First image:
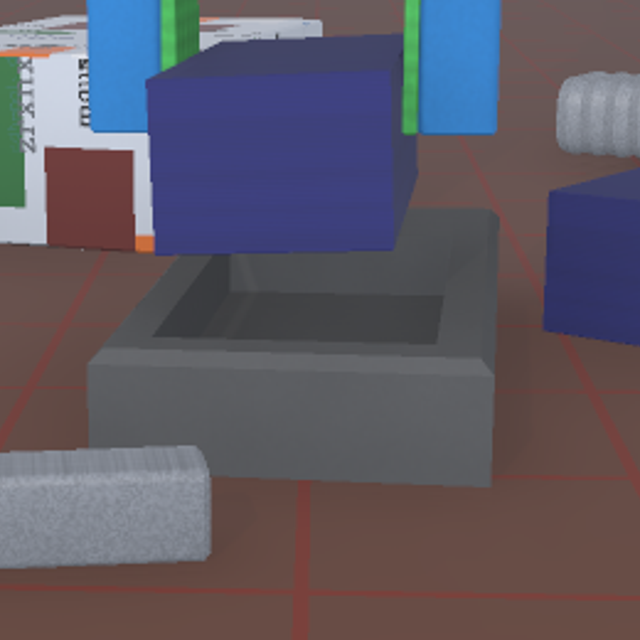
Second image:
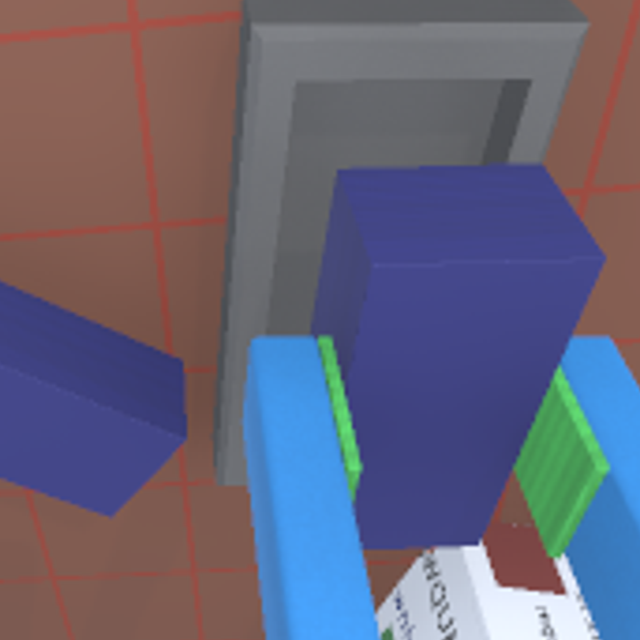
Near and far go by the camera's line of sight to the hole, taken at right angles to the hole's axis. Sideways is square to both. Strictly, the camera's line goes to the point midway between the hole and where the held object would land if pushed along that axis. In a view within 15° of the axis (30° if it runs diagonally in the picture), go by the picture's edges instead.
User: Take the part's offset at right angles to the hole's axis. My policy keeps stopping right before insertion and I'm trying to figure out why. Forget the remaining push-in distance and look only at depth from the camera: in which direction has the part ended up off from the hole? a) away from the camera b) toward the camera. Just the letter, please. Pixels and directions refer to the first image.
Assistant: a
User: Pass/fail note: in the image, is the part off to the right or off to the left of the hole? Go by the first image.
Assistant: Off to the left
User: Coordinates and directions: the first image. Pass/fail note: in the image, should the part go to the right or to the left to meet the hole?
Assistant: To the right
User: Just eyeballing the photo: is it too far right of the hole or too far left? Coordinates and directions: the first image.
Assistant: It's too far left.
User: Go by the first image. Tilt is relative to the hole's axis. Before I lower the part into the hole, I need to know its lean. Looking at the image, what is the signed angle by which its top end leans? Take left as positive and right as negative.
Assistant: 2°
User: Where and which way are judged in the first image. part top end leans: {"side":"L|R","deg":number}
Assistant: {"side":"L","deg":2}
